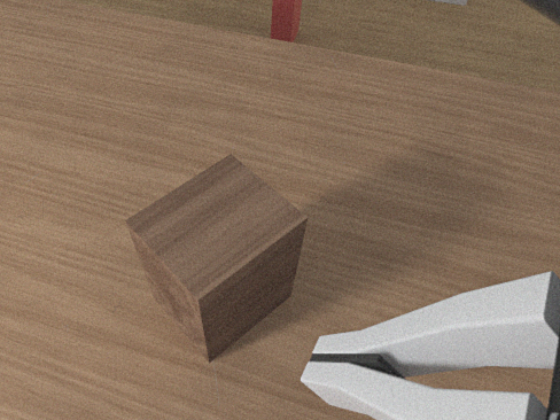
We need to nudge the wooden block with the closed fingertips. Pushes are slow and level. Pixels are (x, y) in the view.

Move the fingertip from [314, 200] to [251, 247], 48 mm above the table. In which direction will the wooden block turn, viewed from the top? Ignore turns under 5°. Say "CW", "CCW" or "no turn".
CW

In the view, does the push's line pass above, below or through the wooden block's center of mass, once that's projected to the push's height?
Below it

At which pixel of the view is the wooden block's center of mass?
[219, 263]

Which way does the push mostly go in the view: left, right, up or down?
left
